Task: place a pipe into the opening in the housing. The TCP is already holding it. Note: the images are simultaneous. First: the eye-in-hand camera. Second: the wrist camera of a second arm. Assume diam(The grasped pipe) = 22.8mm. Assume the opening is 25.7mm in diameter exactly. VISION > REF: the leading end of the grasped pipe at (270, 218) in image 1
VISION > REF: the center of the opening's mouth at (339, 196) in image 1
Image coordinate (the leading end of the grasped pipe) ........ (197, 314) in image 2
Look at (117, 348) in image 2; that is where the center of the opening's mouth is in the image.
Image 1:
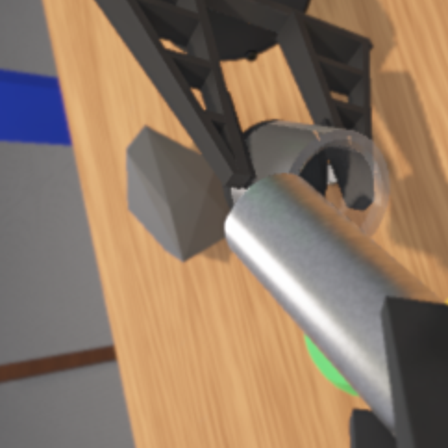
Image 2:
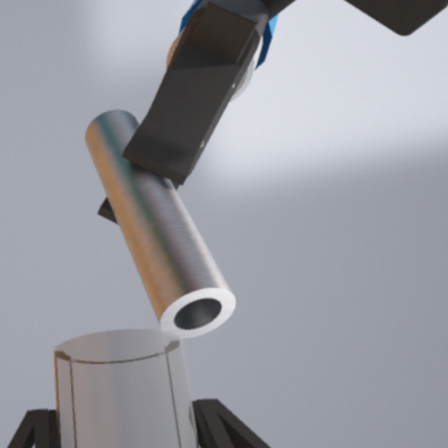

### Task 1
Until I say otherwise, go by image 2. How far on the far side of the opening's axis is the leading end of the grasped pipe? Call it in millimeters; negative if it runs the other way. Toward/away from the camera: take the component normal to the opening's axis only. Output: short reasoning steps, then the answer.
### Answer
Image 2: tip at (197, 314), opening at (117, 348)
Image 1: tip at (270, 218), opening at (339, 196)
Let g be the gap along the axis, d the offset away from image 2's camera, and s the offset to the right in image 2
s ≈ 23.1 mm
In image 2 it looks 7.3 mm out along the axis: 0.97 g - 0.25 d + 0.02 s = 7.3
In image 1 it looks 9.1 mm across the axis (down is positive): 0.99 d - 0.13 s = 9.1
Solving: g = 10.2 mm, d = 12.2 mm
Answer: 12.2

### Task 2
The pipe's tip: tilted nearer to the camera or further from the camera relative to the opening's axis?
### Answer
nearer

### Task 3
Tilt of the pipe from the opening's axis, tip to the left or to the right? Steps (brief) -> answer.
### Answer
Tip at (197, 314)
50 mm back along its center line: (143, 200)
If it were straight, that would be at (171, 167)
The difference has a component of 31.1 px to the left
At about 2.97 px/mm, that's 31.1 / 2.97 = 10.5 mm
Its rear end leans asin(10.5 / 50) = 12° that way, so its tip points to the right
Answer: right
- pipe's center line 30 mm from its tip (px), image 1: (350, 297)
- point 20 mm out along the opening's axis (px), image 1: (388, 210)
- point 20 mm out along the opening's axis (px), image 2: (110, 277)
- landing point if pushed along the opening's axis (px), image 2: (204, 349)
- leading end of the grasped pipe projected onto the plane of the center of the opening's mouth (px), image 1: (249, 209)

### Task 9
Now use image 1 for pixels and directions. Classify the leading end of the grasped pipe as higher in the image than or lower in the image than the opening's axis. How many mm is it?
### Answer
lower, 10.4 mm

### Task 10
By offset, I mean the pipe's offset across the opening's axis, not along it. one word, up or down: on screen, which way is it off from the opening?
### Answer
down

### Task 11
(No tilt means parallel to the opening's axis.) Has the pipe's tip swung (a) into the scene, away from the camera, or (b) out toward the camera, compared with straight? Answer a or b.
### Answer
b

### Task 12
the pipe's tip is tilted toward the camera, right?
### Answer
yes

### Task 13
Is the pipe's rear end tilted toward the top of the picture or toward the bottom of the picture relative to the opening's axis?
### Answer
down
